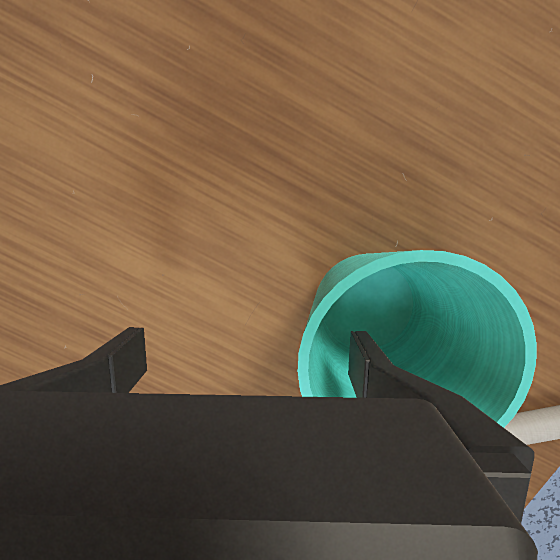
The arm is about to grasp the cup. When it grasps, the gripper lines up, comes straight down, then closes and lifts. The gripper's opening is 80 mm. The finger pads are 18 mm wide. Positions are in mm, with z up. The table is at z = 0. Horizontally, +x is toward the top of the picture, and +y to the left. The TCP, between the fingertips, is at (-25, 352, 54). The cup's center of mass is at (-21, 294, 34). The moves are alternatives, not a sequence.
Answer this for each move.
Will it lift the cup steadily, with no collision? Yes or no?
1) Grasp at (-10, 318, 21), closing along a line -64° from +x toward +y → No
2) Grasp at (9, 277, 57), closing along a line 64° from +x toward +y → No
